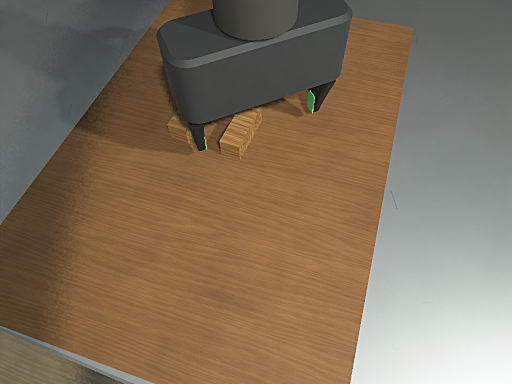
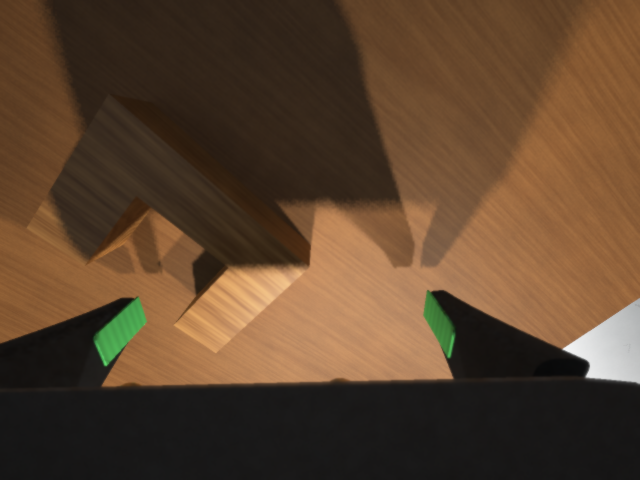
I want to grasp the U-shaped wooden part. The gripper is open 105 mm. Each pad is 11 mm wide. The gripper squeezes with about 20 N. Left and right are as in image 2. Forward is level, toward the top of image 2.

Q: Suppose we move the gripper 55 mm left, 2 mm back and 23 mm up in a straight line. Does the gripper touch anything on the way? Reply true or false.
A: false
